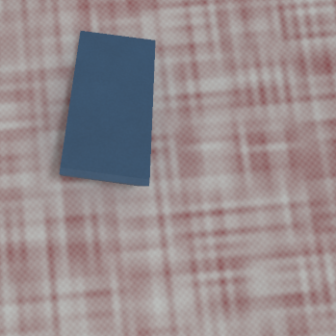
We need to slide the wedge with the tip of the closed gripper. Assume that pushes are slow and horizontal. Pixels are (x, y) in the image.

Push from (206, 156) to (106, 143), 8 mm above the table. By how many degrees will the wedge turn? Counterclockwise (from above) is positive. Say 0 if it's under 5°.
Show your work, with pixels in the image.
In the image, it goes mostly left.
The center of mass is at (107, 123).
The push's line passes below the center of mass.
Pushing left, below the center of mass, turns it clockwise.
Answer: -25
